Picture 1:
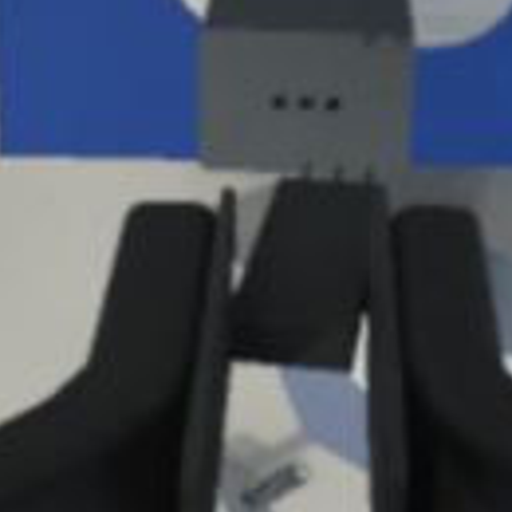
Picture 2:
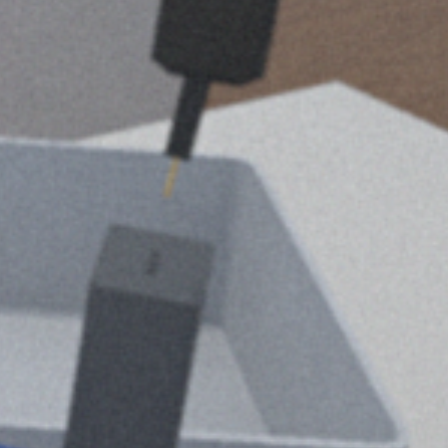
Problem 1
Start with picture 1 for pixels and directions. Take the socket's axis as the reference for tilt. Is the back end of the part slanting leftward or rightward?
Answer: It slants leftward.
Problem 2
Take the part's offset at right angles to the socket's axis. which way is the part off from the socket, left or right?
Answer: right
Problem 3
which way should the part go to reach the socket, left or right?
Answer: left
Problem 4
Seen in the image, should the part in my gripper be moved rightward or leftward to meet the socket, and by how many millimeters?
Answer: Leftward, 3.2 mm
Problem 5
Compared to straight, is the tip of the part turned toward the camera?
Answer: No
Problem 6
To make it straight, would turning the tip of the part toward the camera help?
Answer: Yes
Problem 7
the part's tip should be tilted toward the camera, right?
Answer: yes
